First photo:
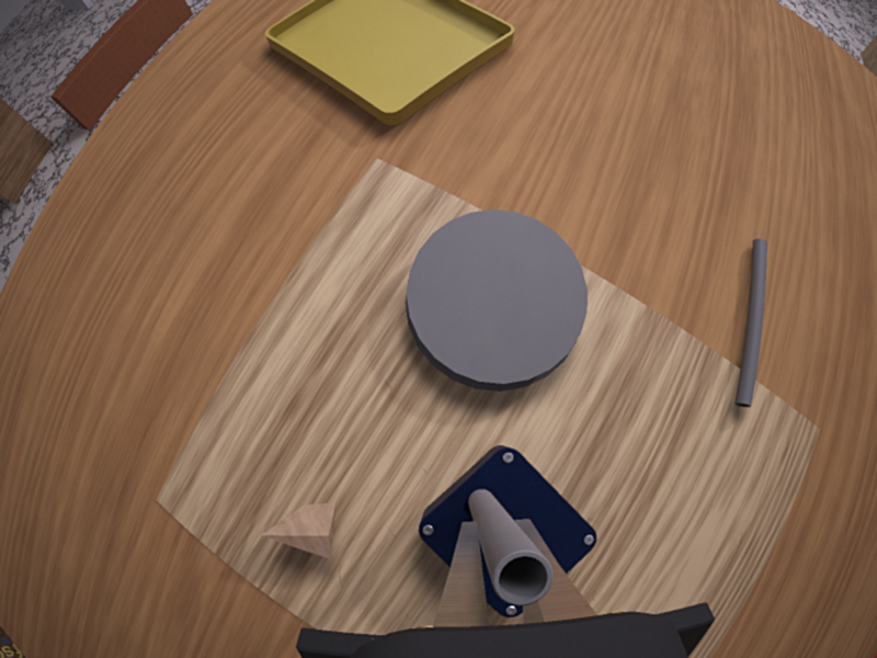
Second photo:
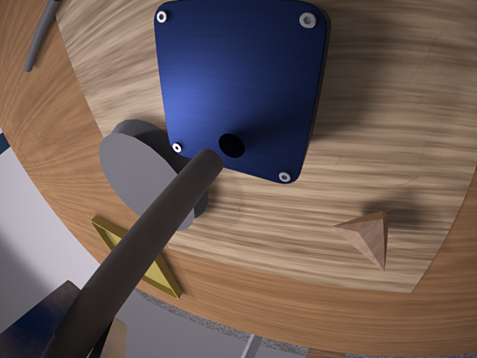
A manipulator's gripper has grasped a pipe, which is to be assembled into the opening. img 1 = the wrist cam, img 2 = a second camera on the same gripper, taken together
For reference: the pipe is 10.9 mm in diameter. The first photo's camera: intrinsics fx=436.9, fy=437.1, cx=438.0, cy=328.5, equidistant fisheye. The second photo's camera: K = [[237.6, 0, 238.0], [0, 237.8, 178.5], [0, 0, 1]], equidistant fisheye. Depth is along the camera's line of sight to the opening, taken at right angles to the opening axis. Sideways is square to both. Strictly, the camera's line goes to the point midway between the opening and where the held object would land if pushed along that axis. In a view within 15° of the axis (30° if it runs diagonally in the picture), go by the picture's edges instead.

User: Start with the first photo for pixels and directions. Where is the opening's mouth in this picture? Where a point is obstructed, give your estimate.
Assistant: x=476, y=508

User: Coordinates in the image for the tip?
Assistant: x=481, y=501

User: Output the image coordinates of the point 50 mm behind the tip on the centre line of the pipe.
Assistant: x=492, y=521

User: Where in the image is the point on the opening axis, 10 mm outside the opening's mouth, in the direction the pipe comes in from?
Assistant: x=477, y=512

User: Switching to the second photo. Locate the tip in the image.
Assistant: x=210, y=161

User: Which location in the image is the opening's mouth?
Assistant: x=231, y=146

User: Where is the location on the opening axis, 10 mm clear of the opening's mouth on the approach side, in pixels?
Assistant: x=220, y=160

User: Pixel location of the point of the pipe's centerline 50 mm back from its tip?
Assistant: x=121, y=271

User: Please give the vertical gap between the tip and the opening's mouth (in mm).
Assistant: 9.4 mm

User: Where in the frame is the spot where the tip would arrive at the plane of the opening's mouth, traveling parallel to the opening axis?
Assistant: x=221, y=147

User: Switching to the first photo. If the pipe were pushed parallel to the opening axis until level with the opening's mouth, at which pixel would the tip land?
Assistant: x=480, y=498

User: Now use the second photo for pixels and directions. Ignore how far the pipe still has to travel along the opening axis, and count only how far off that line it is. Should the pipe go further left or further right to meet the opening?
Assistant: right

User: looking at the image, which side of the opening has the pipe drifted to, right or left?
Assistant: left

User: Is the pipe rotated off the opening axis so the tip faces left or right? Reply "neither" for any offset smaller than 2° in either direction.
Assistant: neither

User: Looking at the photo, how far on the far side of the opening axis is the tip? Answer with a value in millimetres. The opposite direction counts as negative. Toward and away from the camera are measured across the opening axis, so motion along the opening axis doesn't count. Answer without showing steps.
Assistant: 4.1

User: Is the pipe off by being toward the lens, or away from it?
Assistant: Away from the lens, 4.1 mm.

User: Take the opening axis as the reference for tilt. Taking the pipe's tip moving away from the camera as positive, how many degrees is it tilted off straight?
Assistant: -2°

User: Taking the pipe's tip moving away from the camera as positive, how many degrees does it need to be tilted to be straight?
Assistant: 2°

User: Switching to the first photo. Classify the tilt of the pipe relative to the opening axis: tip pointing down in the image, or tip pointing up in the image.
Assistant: down

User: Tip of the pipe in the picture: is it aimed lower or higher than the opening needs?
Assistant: lower
